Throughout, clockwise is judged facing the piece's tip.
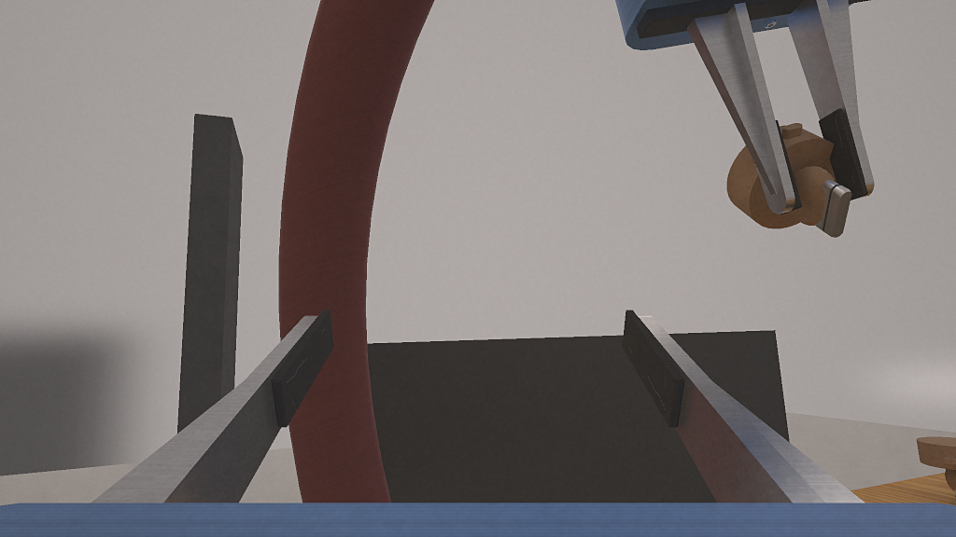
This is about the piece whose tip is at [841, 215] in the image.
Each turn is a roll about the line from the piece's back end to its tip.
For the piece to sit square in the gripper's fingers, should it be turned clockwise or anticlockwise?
Clockwise
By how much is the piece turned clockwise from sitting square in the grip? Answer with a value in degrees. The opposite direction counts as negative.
-7
